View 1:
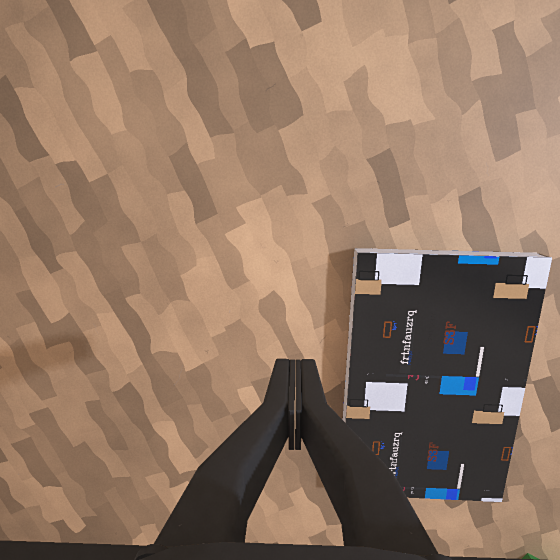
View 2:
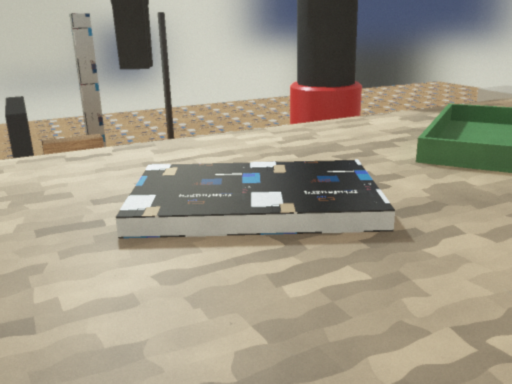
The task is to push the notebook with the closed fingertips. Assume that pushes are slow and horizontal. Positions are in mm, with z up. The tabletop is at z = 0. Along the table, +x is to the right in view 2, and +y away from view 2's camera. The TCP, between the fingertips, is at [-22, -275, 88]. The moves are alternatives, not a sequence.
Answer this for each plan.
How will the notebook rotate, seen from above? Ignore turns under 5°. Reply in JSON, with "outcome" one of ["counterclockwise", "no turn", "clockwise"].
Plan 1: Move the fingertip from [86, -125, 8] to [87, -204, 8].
{"outcome": "clockwise"}
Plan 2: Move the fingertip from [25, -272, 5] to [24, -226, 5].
{"outcome": "no turn"}
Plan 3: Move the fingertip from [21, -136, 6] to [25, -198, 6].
{"outcome": "no turn"}
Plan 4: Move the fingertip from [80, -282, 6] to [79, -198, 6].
{"outcome": "counterclockwise"}
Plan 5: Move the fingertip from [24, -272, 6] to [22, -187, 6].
{"outcome": "no turn"}
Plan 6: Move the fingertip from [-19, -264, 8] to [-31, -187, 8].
{"outcome": "clockwise"}
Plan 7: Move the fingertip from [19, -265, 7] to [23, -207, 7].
{"outcome": "no turn"}
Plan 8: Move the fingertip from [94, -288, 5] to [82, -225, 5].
{"outcome": "counterclockwise"}
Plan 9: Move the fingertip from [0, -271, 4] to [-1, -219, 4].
{"outcome": "clockwise"}
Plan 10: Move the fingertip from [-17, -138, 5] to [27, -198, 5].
{"outcome": "no turn"}
